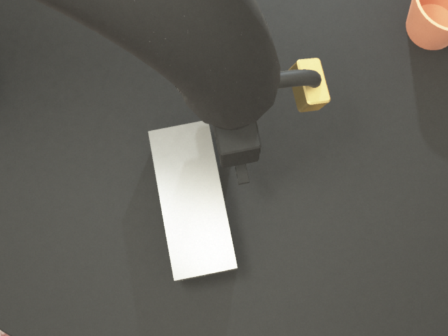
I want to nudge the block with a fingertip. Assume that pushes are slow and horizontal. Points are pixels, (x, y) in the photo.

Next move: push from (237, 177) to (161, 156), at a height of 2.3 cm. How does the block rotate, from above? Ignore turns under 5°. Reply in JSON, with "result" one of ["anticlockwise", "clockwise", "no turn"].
{"result": "anticlockwise"}
